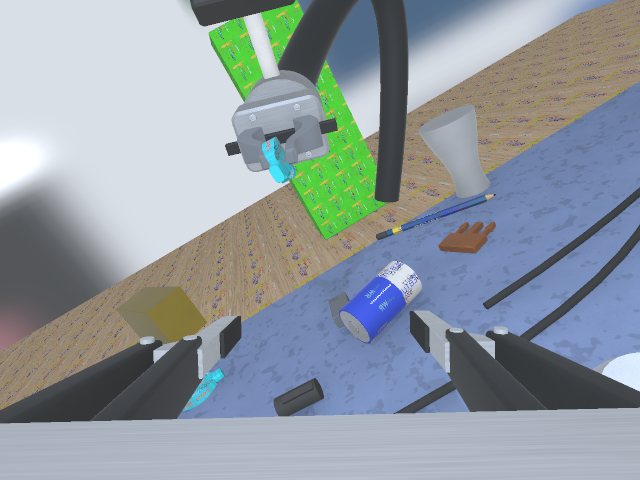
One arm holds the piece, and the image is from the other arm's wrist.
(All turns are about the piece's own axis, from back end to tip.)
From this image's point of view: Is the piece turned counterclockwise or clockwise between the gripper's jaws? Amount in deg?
Counterclockwise, 15°

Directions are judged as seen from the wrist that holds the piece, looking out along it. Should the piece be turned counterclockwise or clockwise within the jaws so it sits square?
Counterclockwise

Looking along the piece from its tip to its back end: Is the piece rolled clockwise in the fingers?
No

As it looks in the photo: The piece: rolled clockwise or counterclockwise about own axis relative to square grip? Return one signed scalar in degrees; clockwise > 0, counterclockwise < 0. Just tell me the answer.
-15
